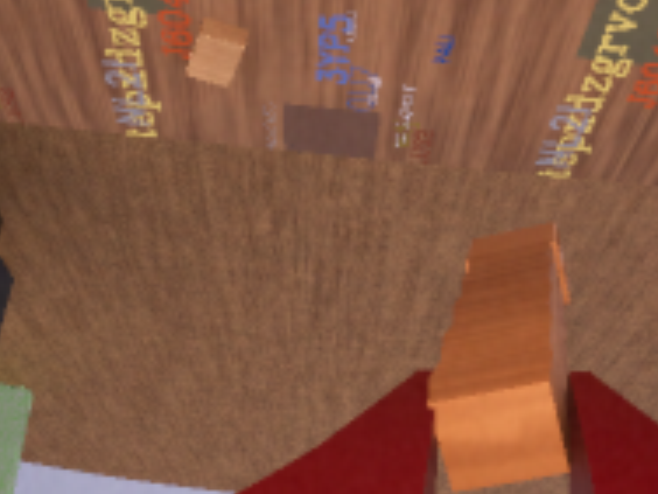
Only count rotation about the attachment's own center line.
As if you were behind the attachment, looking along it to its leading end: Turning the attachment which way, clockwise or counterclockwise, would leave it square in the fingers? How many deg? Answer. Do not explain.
Clockwise, 15°
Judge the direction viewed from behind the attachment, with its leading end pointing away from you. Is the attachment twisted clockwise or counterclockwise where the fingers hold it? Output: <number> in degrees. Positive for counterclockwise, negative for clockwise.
15
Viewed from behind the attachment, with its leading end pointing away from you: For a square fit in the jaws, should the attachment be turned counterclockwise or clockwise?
Clockwise
